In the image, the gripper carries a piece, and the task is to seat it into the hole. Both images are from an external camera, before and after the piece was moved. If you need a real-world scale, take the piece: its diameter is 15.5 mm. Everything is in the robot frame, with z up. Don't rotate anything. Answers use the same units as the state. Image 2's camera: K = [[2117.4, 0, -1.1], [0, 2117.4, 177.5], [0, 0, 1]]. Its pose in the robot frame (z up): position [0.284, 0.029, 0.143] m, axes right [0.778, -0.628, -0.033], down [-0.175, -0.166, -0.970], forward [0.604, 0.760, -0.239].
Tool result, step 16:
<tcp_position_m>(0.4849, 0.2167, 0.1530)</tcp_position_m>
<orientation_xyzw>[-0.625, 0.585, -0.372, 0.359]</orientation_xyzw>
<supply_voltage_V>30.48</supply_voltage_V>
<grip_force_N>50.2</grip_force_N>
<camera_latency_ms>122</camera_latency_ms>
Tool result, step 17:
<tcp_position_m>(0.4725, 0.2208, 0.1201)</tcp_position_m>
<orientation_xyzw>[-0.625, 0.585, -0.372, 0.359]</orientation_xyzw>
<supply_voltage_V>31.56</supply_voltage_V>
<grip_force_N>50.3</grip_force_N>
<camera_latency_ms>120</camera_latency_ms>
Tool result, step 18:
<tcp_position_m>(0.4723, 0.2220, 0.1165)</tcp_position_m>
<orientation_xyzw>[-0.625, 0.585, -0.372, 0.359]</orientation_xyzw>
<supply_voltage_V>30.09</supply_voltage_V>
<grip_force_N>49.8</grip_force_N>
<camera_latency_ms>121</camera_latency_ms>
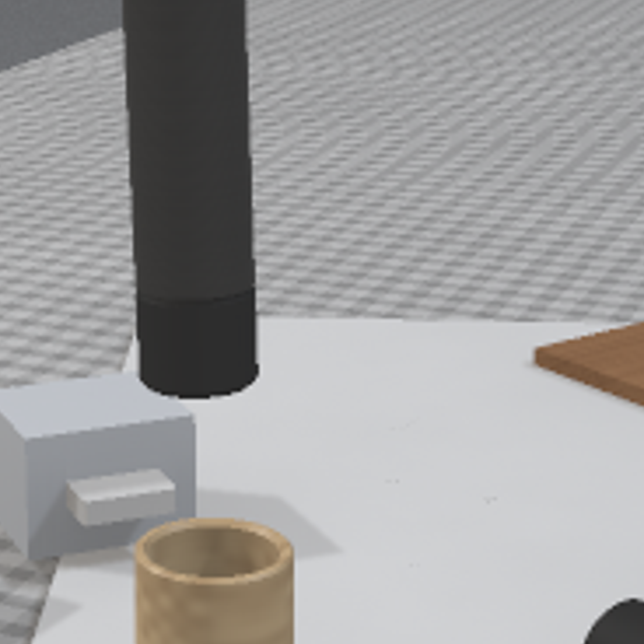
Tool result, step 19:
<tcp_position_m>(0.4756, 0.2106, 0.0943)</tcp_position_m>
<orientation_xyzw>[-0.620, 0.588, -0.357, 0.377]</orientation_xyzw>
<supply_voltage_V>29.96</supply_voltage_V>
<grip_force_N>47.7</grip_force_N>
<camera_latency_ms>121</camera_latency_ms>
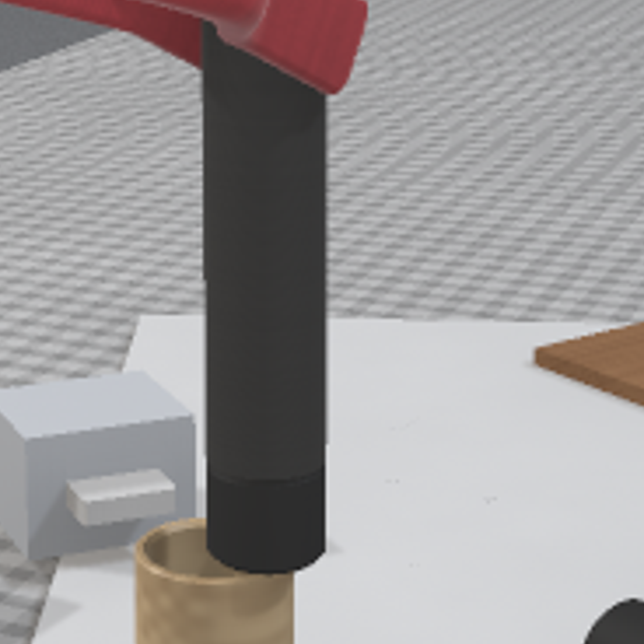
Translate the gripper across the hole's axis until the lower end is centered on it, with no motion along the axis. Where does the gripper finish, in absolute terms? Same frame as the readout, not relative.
(0.4729, 0.2176, 0.0943)
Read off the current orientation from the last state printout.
[-0.620, 0.588, -0.357, 0.377]
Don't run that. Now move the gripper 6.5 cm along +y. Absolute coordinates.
(0.4756, 0.2756, 0.0943)
